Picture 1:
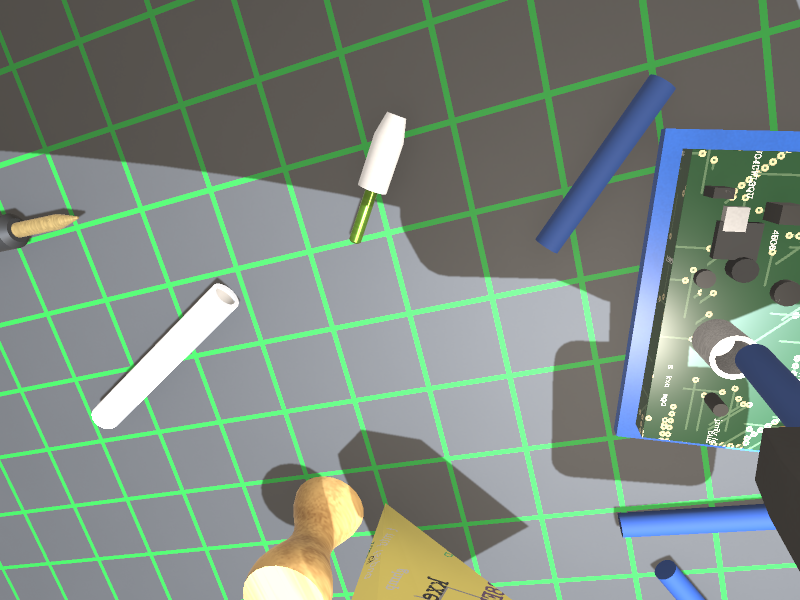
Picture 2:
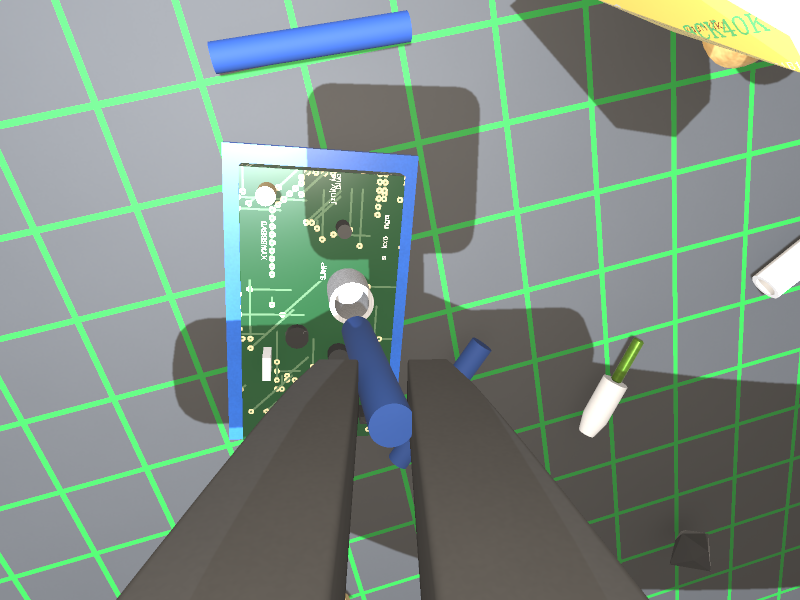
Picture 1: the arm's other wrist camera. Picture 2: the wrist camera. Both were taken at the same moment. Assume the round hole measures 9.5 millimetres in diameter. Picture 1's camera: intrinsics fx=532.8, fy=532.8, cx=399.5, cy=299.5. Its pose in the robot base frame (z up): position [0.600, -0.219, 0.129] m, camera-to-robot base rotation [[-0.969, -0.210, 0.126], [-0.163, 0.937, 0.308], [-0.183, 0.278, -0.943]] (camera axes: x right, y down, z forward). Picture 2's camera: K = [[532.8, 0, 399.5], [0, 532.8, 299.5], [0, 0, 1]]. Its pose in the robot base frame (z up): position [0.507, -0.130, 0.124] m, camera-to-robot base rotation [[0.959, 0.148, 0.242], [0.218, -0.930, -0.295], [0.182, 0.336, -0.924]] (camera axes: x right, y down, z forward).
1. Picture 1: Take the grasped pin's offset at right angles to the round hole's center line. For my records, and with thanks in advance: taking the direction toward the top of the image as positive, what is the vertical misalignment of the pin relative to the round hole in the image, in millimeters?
+4 mm
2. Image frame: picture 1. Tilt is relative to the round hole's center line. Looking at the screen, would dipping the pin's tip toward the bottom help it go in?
Yes
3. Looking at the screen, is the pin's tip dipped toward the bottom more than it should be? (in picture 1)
No
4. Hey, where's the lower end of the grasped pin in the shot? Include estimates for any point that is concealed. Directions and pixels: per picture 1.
(753, 358)
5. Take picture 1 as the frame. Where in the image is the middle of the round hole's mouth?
(735, 357)
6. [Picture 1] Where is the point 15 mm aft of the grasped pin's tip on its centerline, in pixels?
(782, 391)
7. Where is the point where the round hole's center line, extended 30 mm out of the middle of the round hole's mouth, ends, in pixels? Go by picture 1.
(794, 412)
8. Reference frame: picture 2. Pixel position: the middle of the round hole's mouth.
(351, 303)
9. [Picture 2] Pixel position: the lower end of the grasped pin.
(356, 330)
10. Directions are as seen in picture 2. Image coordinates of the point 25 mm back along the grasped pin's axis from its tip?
(369, 364)
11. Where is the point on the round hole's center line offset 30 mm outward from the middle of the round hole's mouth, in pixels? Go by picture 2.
(365, 350)
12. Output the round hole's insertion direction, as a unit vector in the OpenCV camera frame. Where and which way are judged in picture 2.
[-0.18, -0.34, 0.92]
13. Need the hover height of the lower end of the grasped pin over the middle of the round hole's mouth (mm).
10
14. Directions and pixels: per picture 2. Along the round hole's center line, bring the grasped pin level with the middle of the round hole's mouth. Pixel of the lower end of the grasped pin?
(353, 316)
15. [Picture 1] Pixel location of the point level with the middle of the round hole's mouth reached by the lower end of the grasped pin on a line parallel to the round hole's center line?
(736, 343)
